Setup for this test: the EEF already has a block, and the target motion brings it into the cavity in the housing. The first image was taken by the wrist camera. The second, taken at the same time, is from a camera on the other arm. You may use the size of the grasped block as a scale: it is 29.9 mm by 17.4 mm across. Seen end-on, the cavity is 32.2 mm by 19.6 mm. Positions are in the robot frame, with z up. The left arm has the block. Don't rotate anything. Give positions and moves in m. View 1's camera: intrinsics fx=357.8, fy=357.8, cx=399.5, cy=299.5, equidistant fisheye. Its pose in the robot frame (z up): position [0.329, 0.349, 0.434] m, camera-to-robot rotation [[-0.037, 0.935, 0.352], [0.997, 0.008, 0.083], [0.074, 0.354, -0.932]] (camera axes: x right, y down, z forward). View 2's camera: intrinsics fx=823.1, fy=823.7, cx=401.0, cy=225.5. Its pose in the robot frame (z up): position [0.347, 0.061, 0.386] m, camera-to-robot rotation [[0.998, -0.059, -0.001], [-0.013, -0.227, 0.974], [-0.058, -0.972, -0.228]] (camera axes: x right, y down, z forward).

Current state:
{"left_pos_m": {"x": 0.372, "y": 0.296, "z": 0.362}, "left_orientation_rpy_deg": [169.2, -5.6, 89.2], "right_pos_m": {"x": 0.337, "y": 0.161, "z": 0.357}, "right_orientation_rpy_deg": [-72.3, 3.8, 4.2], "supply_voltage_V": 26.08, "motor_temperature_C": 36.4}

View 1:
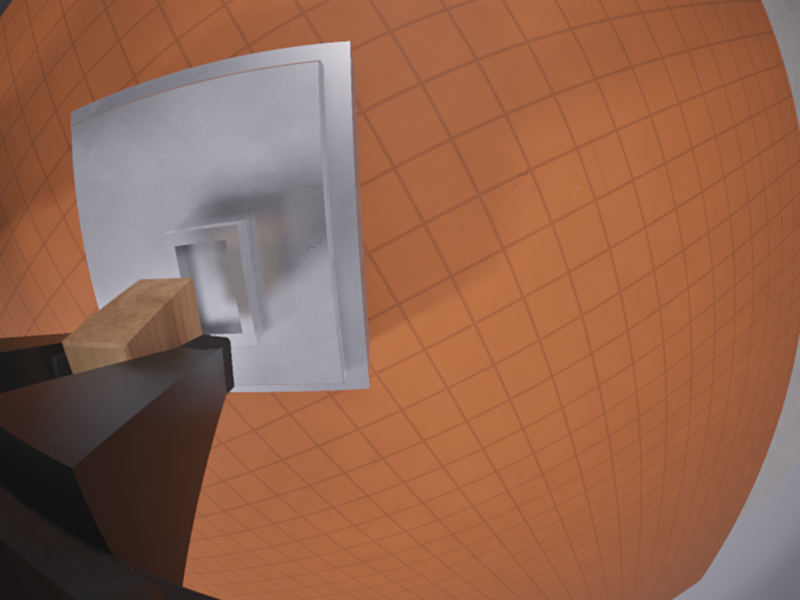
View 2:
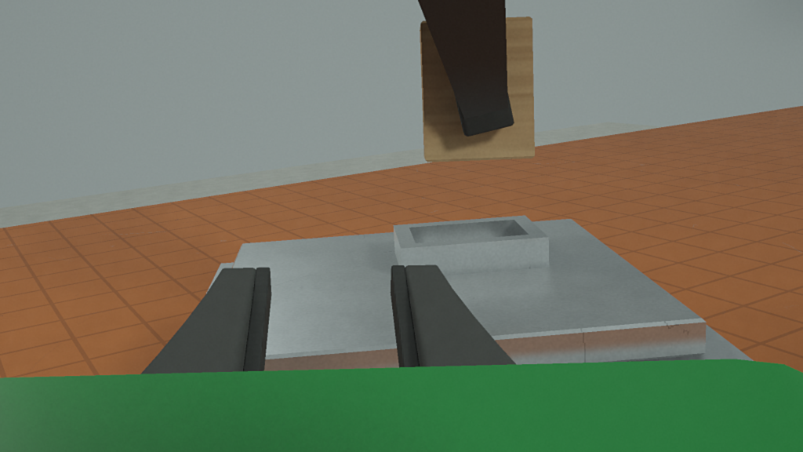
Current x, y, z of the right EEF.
{"x": 0.337, "y": 0.161, "z": 0.357}
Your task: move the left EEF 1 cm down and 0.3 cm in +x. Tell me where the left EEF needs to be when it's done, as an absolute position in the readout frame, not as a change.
{"x": 0.375, "y": 0.296, "z": 0.352}
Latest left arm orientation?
[169.2, -5.6, 89.2]
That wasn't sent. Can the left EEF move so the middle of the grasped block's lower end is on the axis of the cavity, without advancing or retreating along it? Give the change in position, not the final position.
{"x": -0.004, "y": 0.002, "z": 0.000}
